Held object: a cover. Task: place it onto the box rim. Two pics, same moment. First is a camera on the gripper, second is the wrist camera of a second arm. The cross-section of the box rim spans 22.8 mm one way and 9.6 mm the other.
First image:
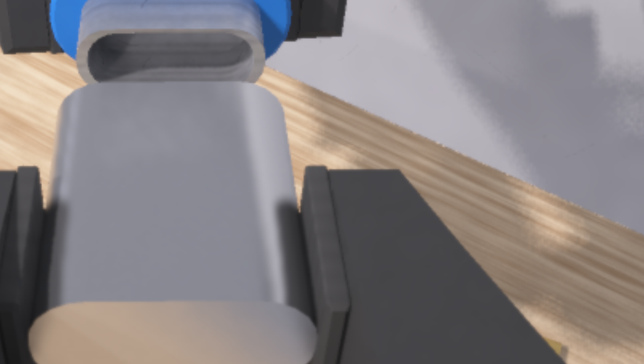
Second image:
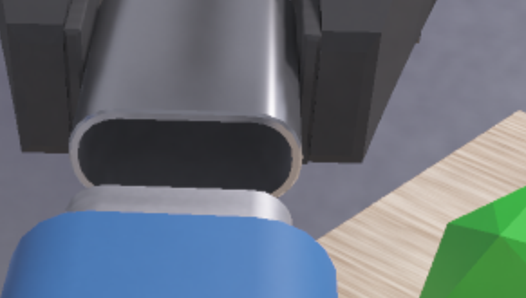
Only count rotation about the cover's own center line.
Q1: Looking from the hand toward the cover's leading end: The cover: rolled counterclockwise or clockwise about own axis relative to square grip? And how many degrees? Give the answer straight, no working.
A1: 0.0 degrees
